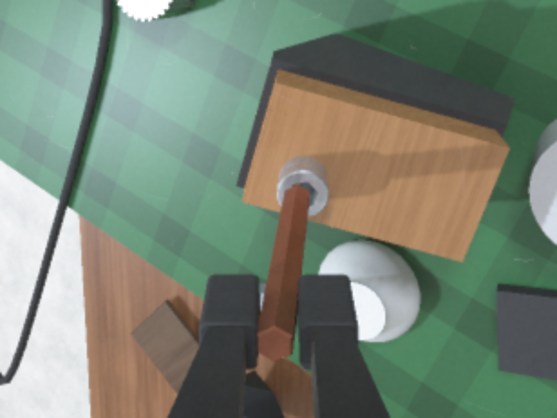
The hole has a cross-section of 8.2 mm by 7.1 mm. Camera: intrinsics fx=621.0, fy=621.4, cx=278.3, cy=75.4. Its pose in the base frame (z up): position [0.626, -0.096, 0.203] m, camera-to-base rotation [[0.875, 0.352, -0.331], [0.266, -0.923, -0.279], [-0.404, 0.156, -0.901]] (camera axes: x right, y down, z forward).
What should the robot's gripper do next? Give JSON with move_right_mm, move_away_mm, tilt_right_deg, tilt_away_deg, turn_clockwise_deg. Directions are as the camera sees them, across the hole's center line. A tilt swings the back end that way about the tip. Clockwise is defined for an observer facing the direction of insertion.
{"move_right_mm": 1.5, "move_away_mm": 0.9, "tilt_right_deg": 3, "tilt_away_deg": 1, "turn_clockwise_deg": 15}
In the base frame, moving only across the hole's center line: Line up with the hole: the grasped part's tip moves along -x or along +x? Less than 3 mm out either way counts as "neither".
neither
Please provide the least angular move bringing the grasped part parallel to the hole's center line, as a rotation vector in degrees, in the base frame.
[0, 3, 0]
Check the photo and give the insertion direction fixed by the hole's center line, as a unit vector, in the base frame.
[-0.37, 0.00, -0.93]
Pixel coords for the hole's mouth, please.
(303, 195)
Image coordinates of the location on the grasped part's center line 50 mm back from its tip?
(278, 318)
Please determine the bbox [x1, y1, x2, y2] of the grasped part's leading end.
[286, 185, 307, 206]
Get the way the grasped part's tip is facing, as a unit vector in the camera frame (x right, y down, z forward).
[0.10, -0.26, 0.96]
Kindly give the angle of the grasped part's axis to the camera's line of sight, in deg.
26.6 deg
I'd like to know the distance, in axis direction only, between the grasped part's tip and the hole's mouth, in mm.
2.7 mm
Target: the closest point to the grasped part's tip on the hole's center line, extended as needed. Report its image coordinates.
(302, 199)
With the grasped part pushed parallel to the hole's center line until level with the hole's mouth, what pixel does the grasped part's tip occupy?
(297, 191)
